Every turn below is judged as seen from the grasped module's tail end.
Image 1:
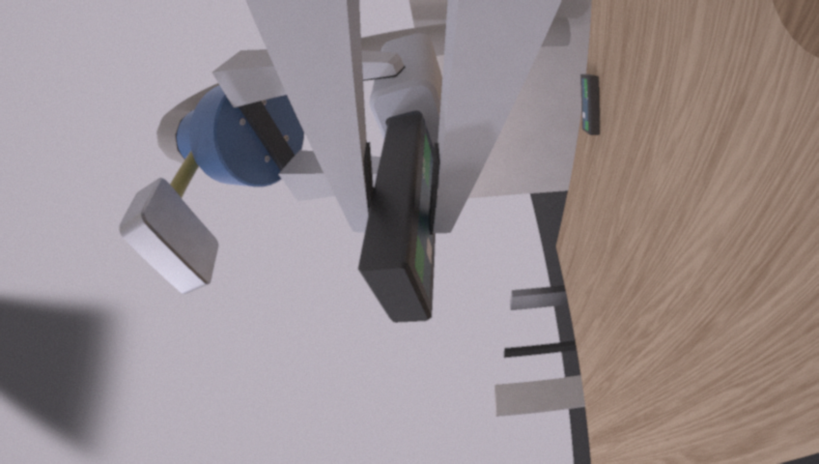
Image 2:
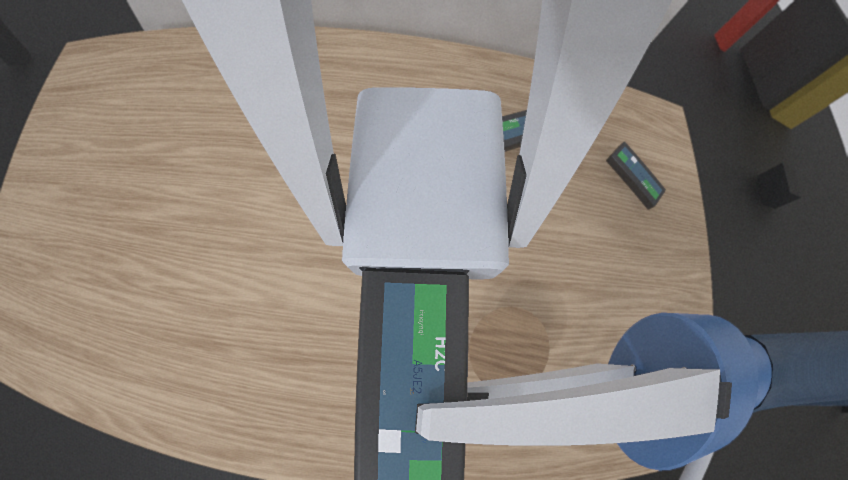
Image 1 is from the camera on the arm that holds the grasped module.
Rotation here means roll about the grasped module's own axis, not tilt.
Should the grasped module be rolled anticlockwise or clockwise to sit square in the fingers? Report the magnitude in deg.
15.7° clockwise
